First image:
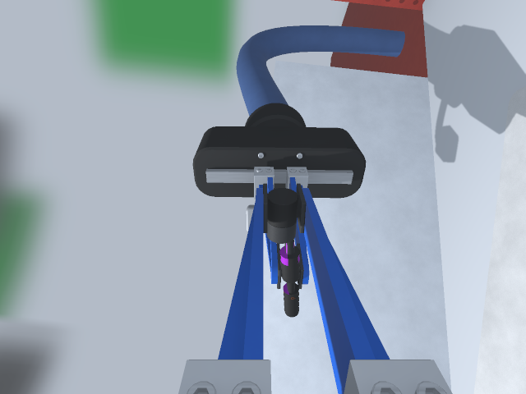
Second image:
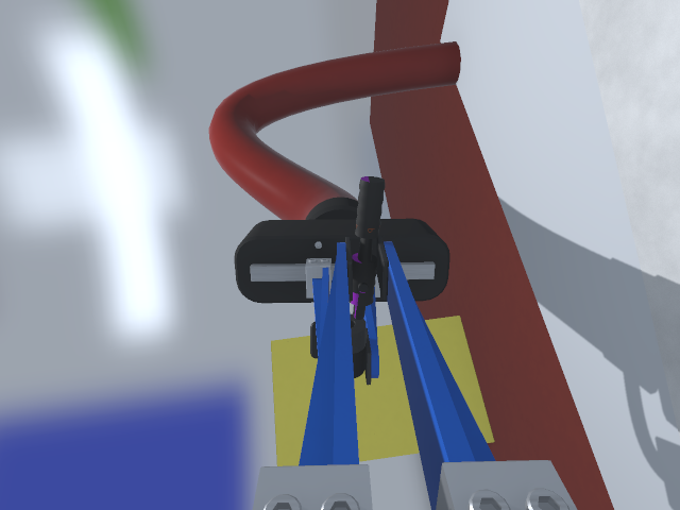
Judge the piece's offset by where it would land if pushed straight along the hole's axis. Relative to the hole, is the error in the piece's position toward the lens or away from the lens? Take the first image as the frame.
Toward the lens
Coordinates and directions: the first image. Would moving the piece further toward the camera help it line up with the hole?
No
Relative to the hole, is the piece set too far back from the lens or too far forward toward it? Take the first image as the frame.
Too far forward toward the lens, 1.4 mm.
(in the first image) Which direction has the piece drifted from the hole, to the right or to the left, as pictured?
It has drifted to the right.
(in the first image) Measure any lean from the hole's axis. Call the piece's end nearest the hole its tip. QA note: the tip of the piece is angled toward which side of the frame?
Left
